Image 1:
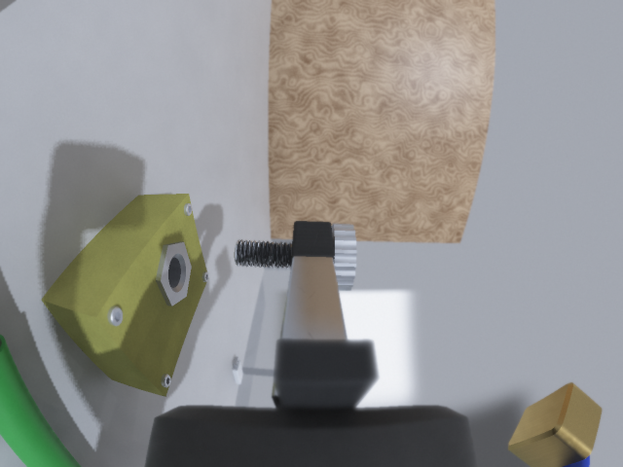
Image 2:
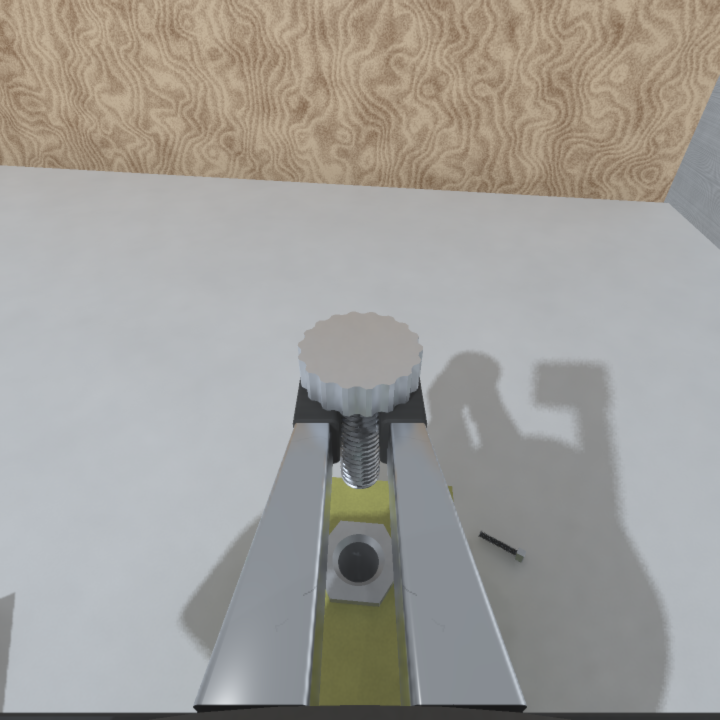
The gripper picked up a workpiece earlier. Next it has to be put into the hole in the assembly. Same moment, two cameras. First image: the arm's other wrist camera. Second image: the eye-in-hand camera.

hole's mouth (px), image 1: (177, 273)
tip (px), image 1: (237, 252)
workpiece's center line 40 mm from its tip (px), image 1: (330, 256)
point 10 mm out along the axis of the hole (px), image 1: (198, 274)
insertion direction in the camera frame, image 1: [-1.00, -0.03, -0.02]
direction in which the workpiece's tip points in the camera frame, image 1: [-1.00, -0.04, -0.01]
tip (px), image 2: (360, 473)
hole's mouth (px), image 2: (358, 558)
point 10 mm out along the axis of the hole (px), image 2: (358, 542)
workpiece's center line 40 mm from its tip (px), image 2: (360, 374)
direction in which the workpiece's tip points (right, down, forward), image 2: [0.00, 0.77, 0.64]
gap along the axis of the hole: 23.7 mm
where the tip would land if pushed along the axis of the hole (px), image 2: (360, 516)
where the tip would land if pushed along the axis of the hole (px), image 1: (189, 250)
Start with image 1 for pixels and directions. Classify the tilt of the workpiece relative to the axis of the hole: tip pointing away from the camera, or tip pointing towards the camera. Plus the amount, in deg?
away, 0.7 degrees
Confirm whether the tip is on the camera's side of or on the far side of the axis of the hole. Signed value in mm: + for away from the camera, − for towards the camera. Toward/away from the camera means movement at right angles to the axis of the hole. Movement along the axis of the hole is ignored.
10.4
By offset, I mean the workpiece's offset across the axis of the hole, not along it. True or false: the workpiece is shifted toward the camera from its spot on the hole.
False
